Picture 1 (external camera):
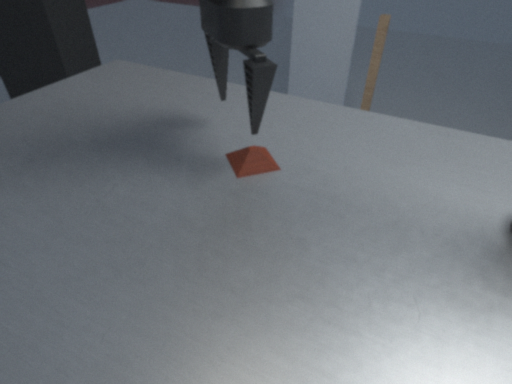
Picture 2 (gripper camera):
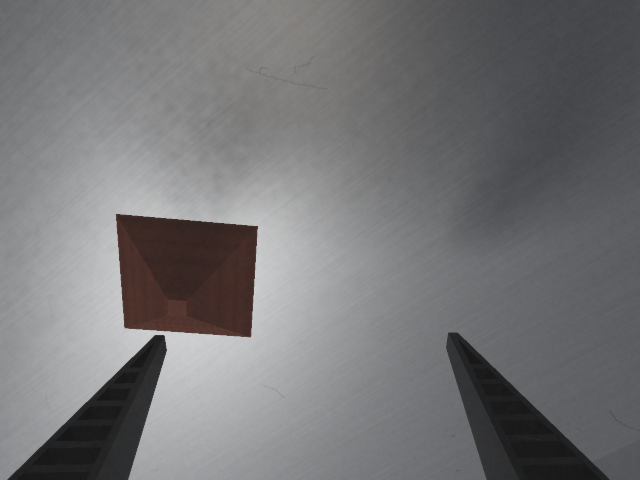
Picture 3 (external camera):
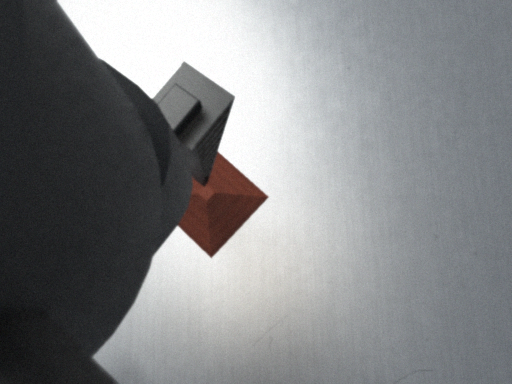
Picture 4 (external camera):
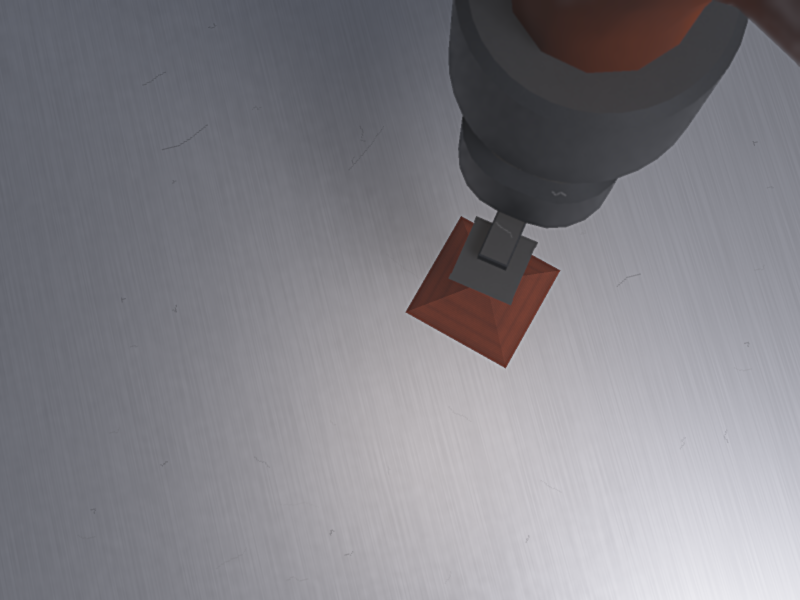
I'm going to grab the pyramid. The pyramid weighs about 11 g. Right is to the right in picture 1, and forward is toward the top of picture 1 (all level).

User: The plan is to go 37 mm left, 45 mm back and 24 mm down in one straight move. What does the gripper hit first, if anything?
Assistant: Nothing
